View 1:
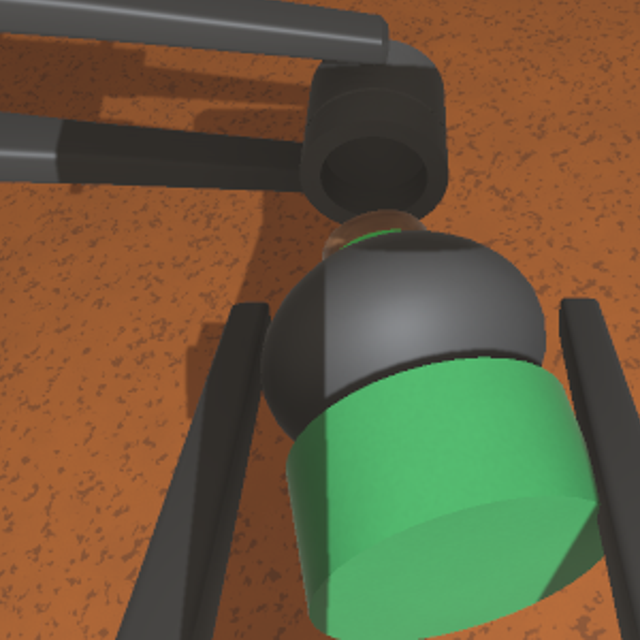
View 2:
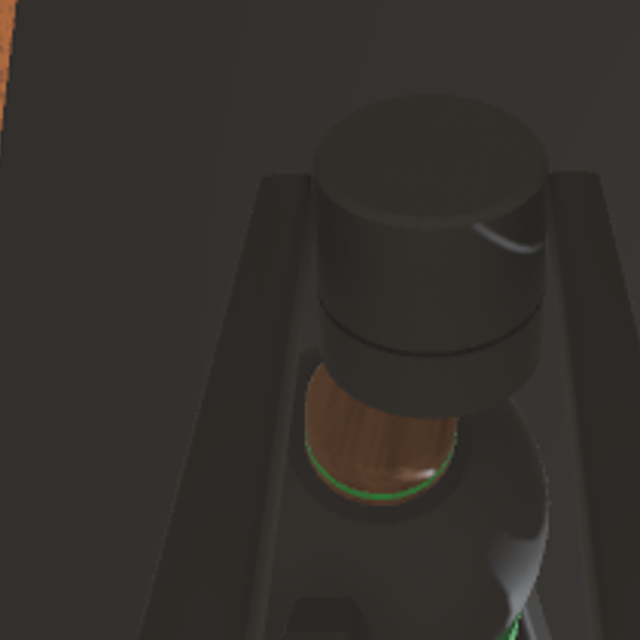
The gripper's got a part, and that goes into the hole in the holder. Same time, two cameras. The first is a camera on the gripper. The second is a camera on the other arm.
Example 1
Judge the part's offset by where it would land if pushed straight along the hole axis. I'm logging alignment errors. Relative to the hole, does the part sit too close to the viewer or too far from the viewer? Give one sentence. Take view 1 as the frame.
It sits too far from the viewer.

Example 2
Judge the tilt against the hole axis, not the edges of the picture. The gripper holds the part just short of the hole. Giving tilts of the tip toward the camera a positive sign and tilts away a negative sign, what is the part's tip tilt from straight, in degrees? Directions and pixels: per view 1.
+6°

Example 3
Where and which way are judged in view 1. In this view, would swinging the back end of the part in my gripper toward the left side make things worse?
No

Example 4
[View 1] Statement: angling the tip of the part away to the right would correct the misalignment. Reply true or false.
true
